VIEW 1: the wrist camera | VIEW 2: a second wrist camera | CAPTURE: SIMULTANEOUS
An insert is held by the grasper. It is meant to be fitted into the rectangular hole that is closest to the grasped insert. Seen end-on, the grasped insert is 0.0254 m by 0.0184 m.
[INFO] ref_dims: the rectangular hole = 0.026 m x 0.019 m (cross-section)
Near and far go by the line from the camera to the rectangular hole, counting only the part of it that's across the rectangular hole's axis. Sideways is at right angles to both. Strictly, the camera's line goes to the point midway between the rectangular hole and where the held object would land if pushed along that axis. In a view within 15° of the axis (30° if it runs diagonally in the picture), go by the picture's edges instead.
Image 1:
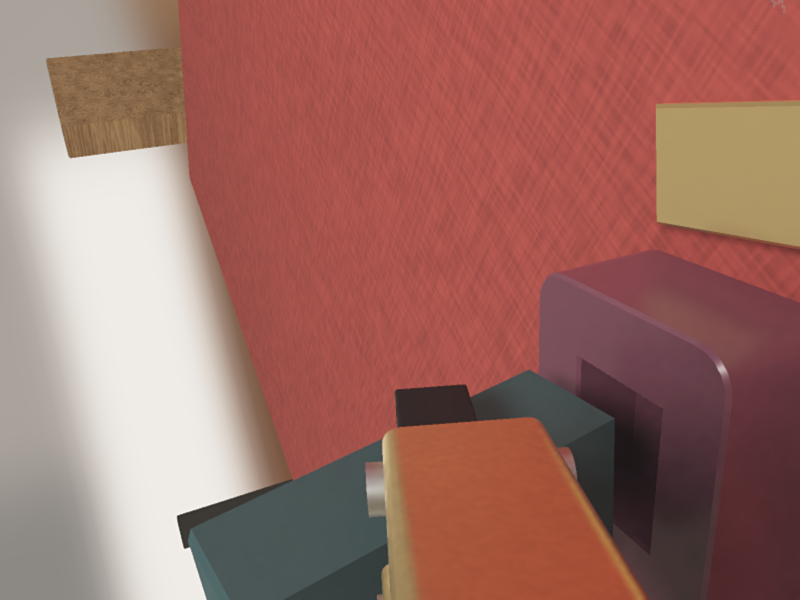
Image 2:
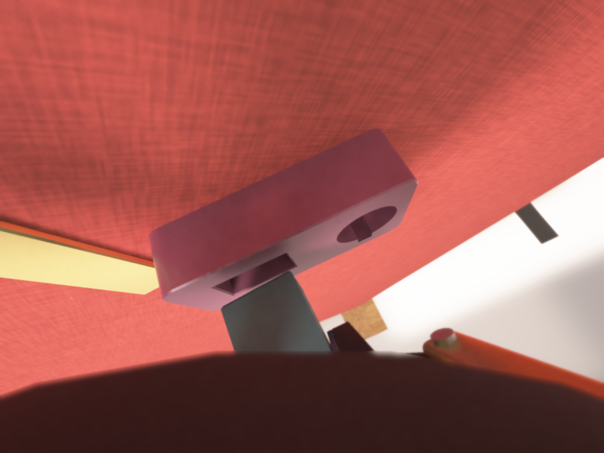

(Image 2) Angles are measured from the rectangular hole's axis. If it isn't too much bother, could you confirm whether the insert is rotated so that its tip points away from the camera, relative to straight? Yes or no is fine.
Yes
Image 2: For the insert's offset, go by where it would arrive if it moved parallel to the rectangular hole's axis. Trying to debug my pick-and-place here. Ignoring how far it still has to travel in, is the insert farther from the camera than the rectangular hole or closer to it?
Farther
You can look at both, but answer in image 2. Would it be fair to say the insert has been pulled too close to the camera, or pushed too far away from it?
pushed
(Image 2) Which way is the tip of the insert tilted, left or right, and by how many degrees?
Left, 2.5 degrees
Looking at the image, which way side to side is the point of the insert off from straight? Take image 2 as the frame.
Left
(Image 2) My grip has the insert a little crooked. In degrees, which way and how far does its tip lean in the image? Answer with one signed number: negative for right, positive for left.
2.5°
